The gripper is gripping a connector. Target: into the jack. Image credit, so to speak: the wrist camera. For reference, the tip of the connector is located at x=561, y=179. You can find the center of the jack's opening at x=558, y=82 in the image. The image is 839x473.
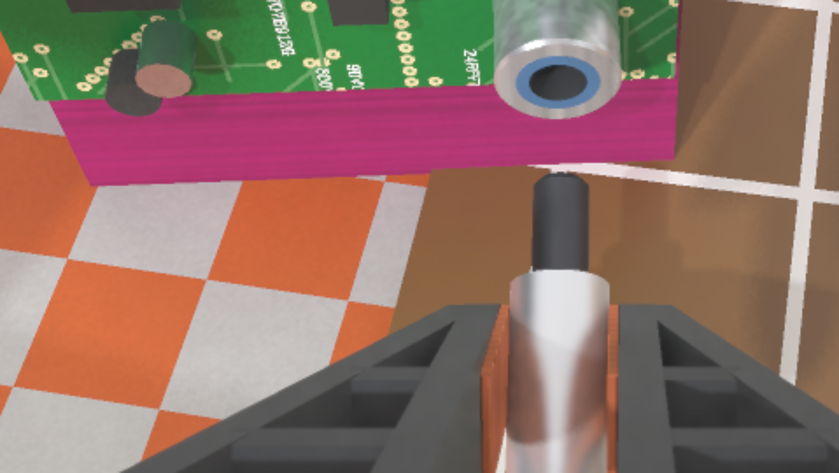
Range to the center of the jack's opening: 16.1 cm
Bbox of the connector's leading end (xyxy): [541, 172, 581, 187]
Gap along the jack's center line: 12.0 mm
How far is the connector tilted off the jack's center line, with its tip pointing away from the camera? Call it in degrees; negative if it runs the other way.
-11.6
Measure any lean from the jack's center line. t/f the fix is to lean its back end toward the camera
true
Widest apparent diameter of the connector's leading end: 39 px
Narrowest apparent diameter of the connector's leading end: 15 px
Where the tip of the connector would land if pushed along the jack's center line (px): x=558, y=83
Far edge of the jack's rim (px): x=558, y=100
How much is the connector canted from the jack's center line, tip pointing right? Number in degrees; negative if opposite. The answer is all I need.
2.6
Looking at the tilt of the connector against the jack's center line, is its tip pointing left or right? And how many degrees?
Right, 2.6°
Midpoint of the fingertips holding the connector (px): x=560, y=353
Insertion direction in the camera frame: [-0.05, -0.83, 0.55]
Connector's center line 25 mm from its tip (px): x=557, y=430
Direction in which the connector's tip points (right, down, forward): [0.00, -0.93, 0.37]
